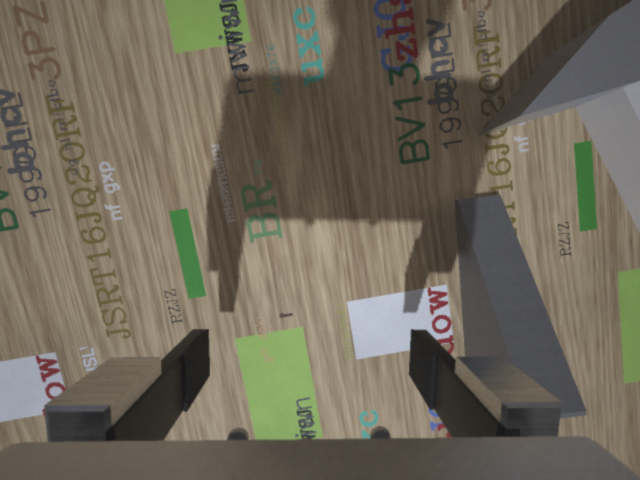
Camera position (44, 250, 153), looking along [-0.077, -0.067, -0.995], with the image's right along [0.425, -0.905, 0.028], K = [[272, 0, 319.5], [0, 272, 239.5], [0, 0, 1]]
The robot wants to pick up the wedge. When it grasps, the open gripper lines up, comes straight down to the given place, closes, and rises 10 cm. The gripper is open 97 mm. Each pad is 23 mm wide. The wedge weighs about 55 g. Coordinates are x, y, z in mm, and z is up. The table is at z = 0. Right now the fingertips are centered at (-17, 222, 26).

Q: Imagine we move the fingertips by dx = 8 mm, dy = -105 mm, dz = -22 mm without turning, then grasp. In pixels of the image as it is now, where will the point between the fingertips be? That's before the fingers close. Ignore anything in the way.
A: (478, 392)

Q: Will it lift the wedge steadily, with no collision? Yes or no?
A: No

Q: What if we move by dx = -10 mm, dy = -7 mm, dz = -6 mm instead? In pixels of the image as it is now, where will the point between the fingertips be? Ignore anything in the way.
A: (314, 368)

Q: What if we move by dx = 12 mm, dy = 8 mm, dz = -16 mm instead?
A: (306, 311)

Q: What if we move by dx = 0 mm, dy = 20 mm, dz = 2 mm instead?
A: (272, 337)
